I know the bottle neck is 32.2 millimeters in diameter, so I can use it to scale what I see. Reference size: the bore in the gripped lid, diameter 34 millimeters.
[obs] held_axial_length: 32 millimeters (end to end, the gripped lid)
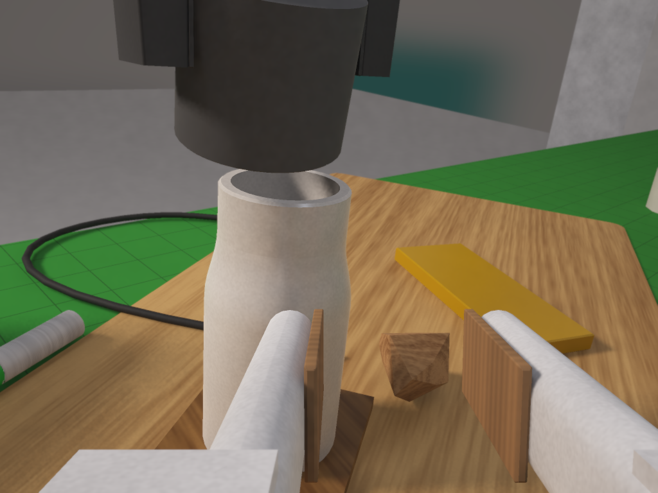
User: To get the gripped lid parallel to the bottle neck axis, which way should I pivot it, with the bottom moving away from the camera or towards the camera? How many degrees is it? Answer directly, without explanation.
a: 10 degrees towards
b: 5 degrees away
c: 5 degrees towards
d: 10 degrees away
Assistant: a
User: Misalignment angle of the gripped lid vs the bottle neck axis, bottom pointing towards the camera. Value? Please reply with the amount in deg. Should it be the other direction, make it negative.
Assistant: -10
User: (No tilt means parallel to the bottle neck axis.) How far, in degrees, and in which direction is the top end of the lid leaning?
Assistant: 3° to the right
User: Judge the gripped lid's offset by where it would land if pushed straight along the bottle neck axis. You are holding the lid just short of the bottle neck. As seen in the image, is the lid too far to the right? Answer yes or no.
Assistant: No
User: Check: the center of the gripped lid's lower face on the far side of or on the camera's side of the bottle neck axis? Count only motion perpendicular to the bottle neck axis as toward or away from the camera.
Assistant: Camera's side
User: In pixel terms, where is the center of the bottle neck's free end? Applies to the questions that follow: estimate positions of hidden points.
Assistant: (285, 183)
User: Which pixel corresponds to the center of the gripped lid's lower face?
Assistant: (259, 136)
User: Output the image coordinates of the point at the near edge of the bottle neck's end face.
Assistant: (286, 203)
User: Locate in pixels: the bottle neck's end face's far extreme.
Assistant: (285, 166)
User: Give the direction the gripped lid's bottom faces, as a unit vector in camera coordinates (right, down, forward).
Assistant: [-0.17, 0.83, 0.53]
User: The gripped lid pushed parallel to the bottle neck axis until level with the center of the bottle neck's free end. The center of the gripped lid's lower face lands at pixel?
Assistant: (257, 185)
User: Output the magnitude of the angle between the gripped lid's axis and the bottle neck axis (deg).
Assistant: 11 degrees
